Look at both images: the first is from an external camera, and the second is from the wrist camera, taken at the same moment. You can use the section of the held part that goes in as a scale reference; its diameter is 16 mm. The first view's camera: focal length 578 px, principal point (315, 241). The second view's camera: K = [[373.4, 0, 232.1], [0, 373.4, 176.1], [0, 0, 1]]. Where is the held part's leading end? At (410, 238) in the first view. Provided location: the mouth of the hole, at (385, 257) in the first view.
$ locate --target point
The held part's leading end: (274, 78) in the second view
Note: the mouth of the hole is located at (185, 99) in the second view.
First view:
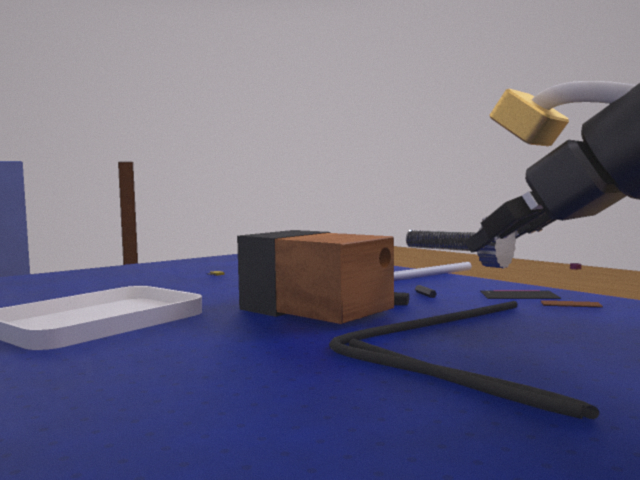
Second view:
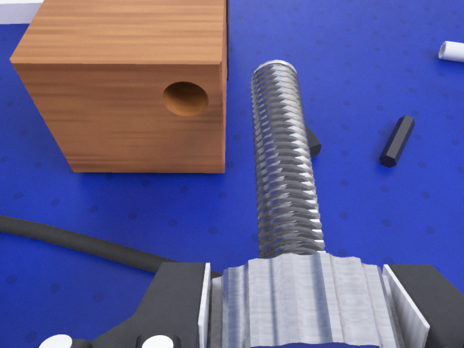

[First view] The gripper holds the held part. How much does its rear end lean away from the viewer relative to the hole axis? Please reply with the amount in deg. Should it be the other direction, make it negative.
0
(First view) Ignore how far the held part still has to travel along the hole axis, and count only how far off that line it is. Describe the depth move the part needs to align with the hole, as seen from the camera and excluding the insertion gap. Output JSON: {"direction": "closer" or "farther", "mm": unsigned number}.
{"direction": "closer", "mm": 29}
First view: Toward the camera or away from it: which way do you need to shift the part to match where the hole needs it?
Toward
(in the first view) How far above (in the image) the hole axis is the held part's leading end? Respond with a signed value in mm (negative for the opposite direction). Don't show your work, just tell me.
18
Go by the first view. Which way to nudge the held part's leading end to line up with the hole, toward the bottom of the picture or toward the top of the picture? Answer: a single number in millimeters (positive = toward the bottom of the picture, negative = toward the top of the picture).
18
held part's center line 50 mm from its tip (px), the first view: (462, 241)
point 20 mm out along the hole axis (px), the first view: (405, 259)
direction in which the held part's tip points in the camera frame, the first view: [-0.75, -0.05, 0.66]
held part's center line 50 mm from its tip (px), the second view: (287, 206)
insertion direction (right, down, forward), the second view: [0.01, -0.81, 0.59]
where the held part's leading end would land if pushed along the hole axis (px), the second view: (273, 69)
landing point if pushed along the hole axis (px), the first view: (405, 238)
